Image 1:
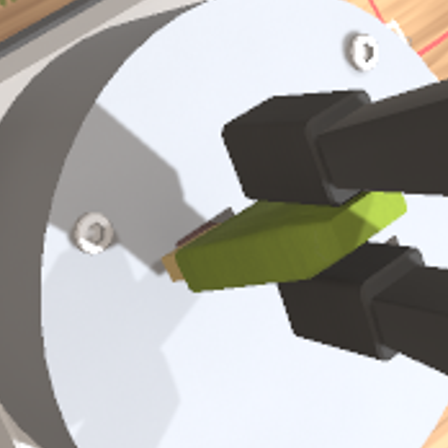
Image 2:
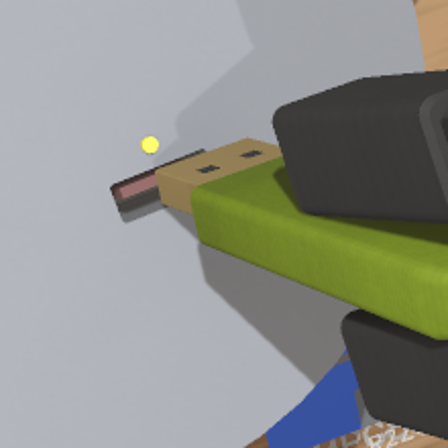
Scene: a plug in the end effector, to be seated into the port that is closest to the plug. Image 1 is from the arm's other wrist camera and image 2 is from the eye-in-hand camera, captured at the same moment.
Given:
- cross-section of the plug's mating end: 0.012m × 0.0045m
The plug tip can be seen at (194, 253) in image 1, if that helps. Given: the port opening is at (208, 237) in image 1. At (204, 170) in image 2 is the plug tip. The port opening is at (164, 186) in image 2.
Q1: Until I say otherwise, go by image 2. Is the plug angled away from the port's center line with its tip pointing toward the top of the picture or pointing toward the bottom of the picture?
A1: Up
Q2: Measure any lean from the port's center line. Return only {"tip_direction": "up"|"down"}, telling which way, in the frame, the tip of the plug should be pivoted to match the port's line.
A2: {"tip_direction": "down"}
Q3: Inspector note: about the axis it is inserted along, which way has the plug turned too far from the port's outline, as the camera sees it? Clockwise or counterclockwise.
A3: clockwise
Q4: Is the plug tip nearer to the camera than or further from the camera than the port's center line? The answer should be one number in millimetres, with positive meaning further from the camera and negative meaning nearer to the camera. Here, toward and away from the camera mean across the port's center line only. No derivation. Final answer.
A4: 3.9
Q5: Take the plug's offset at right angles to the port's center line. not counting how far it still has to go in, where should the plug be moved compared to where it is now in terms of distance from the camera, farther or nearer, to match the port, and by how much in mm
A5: nearer, 3.9 mm
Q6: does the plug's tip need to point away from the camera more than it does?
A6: yes
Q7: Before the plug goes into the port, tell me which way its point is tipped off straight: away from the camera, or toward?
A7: Toward
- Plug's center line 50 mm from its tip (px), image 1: (361, 217)
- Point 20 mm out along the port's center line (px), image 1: (274, 246)
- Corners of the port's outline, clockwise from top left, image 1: (174, 243), (230, 205), (241, 231), (186, 270)
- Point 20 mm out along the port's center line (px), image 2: (261, 190)
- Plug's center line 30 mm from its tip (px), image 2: (387, 228)
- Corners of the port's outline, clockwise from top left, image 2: (108, 185), (205, 147), (220, 186), (123, 224)
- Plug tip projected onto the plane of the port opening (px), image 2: (197, 170)
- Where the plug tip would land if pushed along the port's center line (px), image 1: (189, 252)
